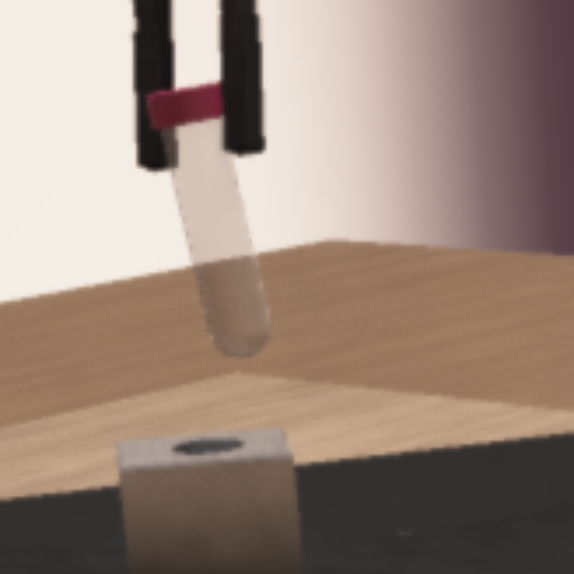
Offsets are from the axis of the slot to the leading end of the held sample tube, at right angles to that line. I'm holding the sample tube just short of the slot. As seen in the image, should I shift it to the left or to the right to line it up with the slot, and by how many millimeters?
To the left, 12.0 mm
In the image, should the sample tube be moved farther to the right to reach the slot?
No
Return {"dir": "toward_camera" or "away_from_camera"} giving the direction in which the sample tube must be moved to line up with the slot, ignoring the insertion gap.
{"dir": "toward_camera"}
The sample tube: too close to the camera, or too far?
Too far
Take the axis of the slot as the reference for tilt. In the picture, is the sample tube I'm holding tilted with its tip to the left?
No
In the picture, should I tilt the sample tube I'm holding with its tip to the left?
Yes
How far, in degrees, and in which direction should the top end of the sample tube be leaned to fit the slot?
8° to the right
